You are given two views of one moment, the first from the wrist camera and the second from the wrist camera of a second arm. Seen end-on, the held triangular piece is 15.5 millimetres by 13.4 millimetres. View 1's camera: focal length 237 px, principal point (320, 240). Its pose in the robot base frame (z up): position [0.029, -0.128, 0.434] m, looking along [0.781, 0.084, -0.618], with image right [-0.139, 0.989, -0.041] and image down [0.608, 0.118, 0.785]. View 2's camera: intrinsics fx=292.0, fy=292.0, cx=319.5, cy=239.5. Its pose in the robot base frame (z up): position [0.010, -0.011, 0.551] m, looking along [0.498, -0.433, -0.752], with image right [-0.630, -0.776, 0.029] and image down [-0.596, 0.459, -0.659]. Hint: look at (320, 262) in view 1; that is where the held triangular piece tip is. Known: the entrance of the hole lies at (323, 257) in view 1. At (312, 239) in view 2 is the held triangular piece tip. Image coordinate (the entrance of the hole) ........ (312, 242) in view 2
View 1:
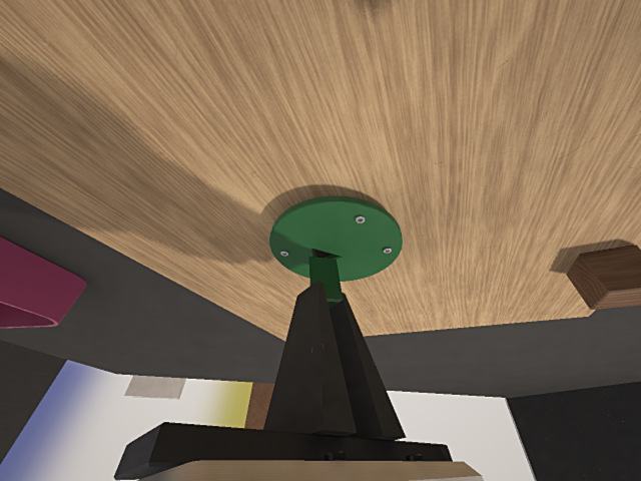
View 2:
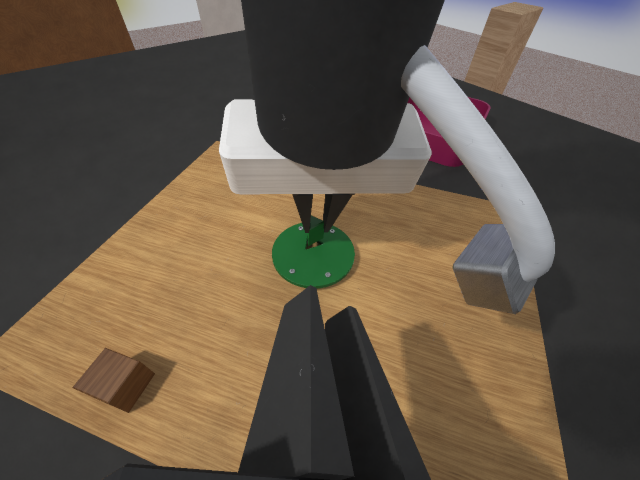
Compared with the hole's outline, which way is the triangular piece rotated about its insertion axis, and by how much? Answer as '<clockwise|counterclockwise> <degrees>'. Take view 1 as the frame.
counterclockwise 10
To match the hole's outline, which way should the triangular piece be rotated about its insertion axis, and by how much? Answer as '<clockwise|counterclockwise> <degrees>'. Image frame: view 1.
clockwise 10
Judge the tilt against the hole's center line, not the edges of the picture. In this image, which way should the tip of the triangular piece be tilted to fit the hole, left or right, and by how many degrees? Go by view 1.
Right, 6 degrees
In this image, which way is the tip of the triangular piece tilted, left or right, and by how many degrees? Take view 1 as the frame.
Left, 6 degrees
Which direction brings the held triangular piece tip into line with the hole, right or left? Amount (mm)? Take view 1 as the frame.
1.3 mm right
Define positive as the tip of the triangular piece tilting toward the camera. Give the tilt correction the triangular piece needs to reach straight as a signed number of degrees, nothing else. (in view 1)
10
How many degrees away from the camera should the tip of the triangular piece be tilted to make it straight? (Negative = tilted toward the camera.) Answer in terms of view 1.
-10°
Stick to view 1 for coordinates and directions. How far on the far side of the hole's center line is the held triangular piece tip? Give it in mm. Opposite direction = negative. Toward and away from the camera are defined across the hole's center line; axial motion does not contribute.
1.0
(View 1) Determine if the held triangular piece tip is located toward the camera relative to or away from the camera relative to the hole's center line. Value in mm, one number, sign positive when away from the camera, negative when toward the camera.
1.0
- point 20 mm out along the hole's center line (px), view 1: (322, 289)
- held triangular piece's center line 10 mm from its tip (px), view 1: (322, 275)
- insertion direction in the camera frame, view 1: [0.04, -0.78, 0.62]
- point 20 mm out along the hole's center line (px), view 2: (312, 226)
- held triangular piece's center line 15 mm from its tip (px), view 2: (313, 229)
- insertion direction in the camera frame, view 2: [-0.03, 0.66, 0.75]
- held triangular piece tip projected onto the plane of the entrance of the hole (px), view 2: (312, 240)
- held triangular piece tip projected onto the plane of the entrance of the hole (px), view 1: (321, 258)
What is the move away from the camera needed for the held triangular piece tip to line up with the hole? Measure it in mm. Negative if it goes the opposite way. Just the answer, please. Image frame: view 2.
-1.6
